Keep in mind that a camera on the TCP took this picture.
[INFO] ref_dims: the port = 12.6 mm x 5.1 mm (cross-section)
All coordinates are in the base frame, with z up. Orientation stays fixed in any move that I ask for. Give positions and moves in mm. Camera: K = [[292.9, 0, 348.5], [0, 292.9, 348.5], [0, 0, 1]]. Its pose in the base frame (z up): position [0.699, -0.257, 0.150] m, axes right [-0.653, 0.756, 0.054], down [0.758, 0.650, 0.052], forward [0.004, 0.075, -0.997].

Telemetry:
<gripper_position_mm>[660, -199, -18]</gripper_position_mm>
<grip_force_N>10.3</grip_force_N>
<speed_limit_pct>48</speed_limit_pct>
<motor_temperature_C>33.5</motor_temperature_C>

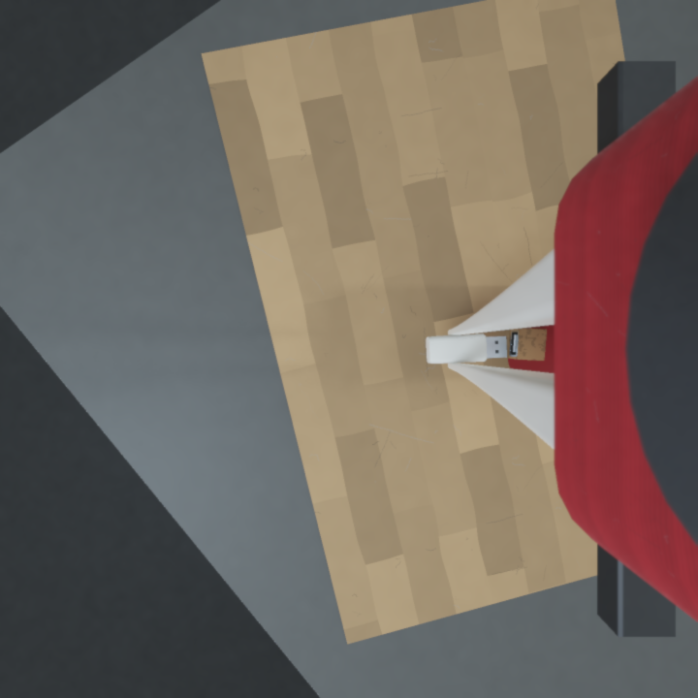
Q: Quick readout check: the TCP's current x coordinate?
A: 660 mm

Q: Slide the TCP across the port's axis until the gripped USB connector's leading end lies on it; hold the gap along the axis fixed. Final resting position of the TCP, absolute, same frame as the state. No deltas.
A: [658, -200, -13]
